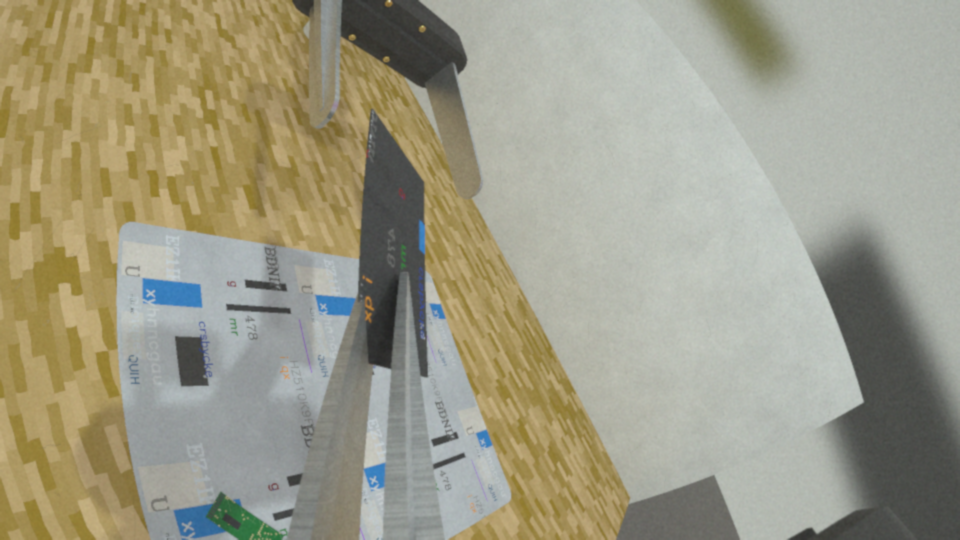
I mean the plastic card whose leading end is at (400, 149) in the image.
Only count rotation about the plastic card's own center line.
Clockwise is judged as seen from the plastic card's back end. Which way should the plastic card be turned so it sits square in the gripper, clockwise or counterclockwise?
clockwise

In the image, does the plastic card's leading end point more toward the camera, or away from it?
away

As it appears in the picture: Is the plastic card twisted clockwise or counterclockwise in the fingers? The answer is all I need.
counterclockwise

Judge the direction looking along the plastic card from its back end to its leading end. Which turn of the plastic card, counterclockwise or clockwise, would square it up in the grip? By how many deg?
19° clockwise

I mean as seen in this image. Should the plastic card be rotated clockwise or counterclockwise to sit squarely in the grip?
clockwise
